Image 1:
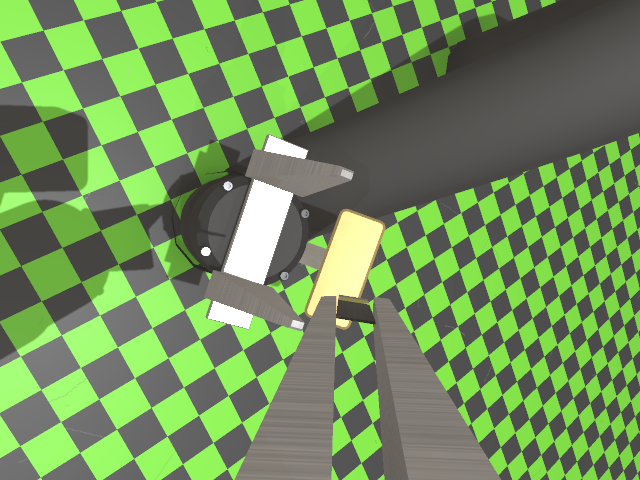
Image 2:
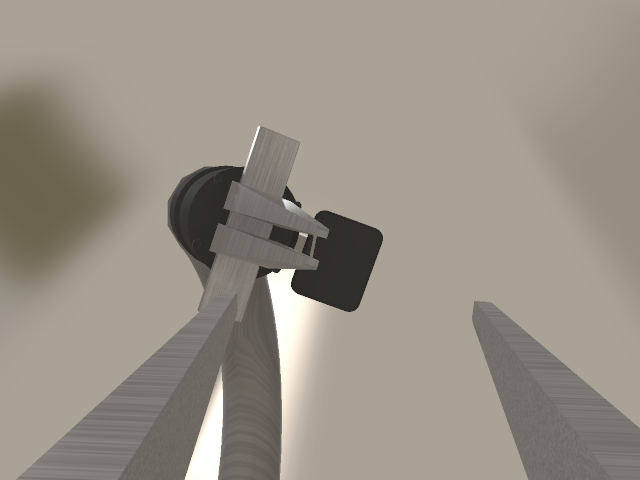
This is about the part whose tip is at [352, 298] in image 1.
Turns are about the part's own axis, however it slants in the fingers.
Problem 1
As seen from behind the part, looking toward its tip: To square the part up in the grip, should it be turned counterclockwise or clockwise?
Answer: Counterclockwise

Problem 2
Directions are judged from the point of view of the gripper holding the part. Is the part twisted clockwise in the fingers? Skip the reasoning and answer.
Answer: Yes

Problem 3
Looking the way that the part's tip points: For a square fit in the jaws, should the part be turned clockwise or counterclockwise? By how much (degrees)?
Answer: Counterclockwise, 7.0°

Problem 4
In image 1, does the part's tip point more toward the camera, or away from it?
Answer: Away

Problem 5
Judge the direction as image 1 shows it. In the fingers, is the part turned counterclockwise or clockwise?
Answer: Clockwise
